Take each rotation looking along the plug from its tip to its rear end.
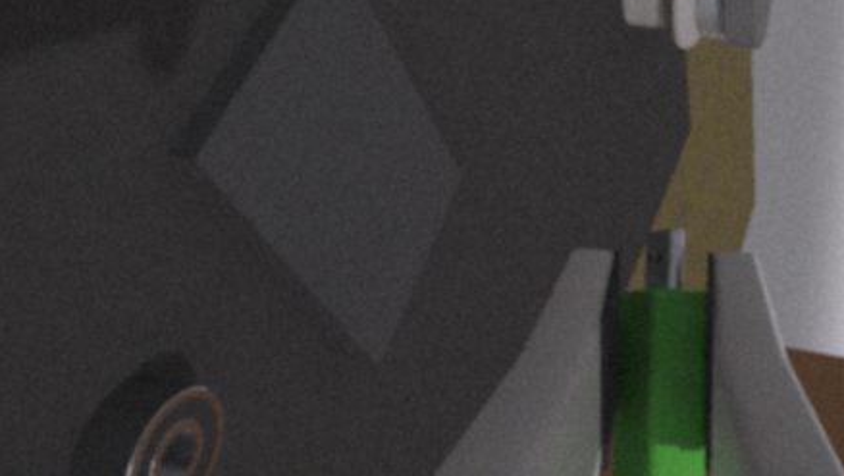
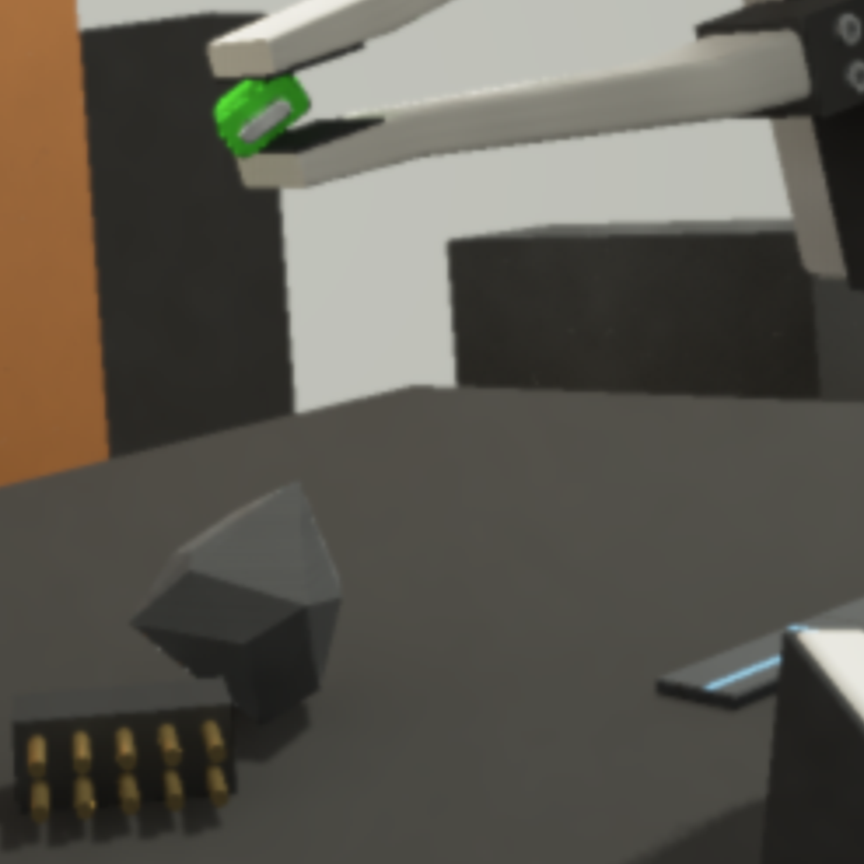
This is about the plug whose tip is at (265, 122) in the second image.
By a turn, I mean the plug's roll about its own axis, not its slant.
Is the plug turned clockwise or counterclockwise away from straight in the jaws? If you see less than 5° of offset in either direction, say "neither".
Counterclockwise

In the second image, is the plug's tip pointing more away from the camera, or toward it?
Toward
